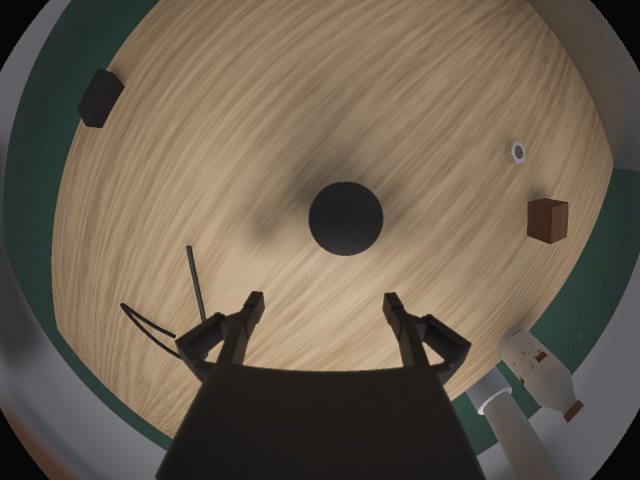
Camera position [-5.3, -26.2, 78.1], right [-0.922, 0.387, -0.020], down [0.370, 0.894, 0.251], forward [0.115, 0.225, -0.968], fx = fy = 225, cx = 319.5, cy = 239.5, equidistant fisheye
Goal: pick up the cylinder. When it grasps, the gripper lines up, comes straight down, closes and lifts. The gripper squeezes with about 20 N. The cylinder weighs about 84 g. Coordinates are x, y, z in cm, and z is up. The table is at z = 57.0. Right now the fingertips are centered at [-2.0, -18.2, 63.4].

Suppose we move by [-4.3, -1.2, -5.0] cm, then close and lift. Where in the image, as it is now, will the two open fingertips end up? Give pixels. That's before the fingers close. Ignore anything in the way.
[312, 248] and [408, 248]

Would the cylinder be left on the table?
Yes

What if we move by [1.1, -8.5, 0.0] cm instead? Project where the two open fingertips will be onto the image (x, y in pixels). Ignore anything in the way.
[202, 204] and [328, 201]

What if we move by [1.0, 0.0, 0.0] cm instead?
[254, 304] and [371, 306]

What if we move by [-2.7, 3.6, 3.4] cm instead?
[313, 354] and [438, 346]

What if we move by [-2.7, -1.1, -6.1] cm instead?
[298, 252] and [390, 252]

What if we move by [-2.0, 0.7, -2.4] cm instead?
[295, 286] and [399, 285]

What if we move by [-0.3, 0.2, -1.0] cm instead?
[271, 295] and [383, 296]

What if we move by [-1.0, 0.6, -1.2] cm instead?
[281, 296] and [393, 295]
